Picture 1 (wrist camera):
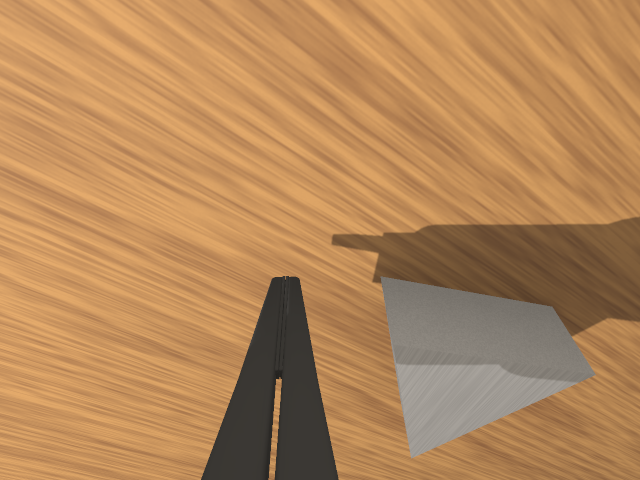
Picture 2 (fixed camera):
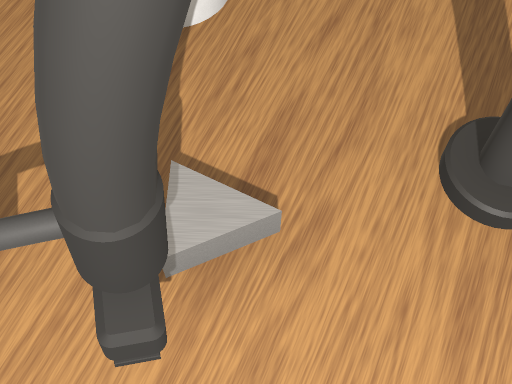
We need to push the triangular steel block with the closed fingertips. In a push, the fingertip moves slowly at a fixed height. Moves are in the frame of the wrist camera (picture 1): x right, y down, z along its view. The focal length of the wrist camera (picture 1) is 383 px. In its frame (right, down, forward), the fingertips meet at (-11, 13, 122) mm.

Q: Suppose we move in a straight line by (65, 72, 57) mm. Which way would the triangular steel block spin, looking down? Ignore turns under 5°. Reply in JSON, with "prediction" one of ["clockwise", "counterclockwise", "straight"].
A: {"prediction": "counterclockwise"}
